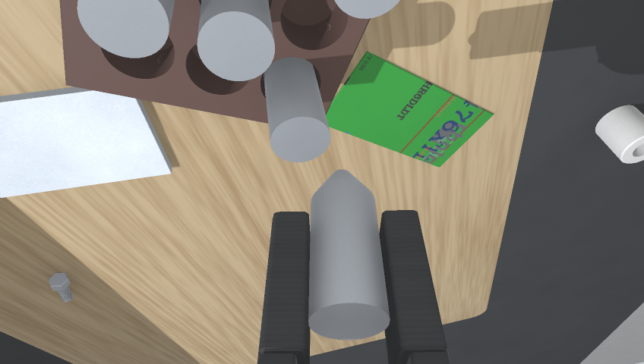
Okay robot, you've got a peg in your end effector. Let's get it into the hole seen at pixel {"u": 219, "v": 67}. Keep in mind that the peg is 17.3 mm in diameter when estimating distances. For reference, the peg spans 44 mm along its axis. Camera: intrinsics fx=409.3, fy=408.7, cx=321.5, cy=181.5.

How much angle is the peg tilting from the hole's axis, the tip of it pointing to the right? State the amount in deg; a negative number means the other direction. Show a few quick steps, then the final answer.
Tip at [341, 176]
30 mm back along its center line: [346, 266]
If it were straight, that would be at [364, 267]
The difference has a component of 18.6 px to the left
At about 4.2 px/mm, that's 18.6 / 4.2 = 4.4 mm
Its back end leans asin(4.4 / 30) = 8° that way, so its tip points to the right
So: 8
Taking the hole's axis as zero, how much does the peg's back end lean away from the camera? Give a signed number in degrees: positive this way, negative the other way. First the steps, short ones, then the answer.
If it were straight, the peg would be seen about 48° from end-on
It's seen about 45° from end-on
Its back end leans 48 - 45 = 3° nearer to the camera, so its tip points further from the camera
So: -3
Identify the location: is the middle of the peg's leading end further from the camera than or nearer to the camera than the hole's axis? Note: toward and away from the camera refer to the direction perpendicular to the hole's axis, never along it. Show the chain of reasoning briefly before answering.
Tip at [341, 176], hole at [219, 67]
Gap along the axis ≈ 36.6 mm
Pushed straight in, it lands at [322, 100]
Its miss has a component of 42.5 px further from the camera
Scale that way ≈ 2.6 px/mm
Offset = 42.5 / 2.6 = 16.3 mm
So: Further
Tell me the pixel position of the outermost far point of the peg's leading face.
[341, 183]
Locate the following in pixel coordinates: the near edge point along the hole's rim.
[212, 37]
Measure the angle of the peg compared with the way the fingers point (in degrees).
0 deg
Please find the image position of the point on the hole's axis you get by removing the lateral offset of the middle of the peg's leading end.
[217, 148]
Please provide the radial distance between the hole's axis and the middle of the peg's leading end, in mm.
35.7 mm
